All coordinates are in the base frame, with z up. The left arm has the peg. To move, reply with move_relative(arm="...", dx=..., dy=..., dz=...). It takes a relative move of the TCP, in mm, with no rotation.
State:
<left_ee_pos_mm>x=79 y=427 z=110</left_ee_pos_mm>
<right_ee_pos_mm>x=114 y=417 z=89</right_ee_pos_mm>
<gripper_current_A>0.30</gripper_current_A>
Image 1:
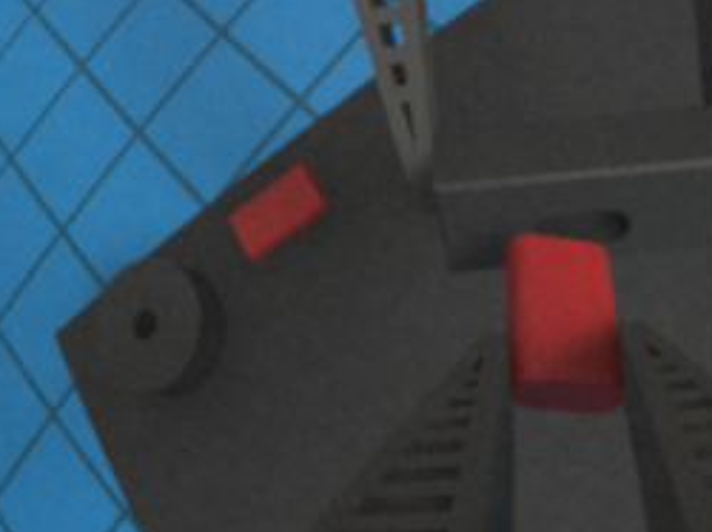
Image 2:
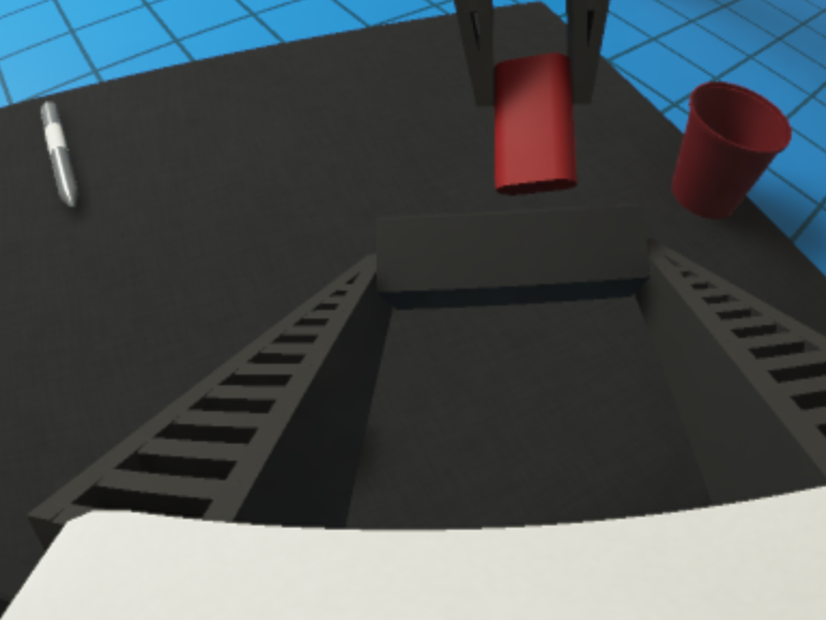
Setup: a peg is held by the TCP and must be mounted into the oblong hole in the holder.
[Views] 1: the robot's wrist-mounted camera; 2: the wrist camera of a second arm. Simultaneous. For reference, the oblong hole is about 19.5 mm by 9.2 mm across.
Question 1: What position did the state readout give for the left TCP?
x=79 y=427 z=110
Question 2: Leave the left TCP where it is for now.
move_relative(arm="left", dx=0, dy=0, dz=0)
